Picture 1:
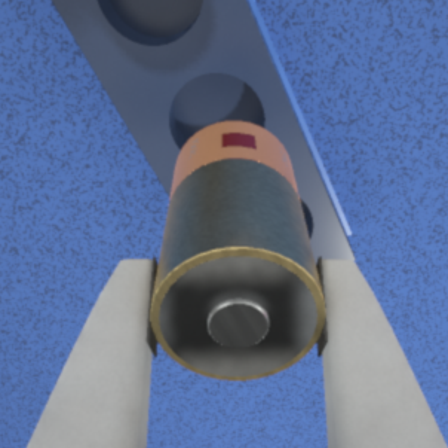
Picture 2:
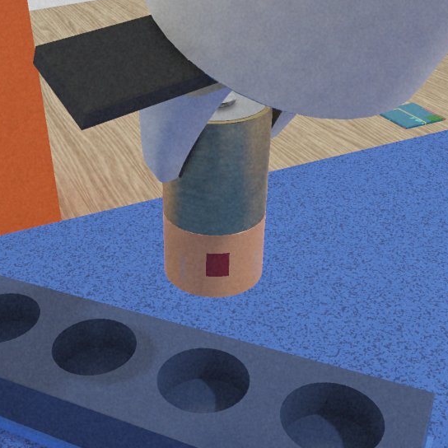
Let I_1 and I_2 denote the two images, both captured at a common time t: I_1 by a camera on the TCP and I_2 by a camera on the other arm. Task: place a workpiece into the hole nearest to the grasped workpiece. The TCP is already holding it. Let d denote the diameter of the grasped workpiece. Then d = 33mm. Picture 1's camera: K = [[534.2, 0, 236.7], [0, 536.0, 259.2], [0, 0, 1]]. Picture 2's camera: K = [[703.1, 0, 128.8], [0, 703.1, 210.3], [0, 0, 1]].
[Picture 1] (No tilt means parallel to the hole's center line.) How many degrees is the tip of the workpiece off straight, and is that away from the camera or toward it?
2°, toward the camera
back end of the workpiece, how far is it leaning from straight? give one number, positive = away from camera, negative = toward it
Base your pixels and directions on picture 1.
+2°
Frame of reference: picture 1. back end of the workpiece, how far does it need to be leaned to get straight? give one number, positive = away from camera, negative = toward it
-2°
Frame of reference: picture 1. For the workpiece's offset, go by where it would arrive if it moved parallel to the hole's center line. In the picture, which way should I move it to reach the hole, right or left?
left
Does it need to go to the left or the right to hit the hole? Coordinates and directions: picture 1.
left
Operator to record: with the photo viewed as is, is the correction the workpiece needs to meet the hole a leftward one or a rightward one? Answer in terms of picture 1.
Leftward
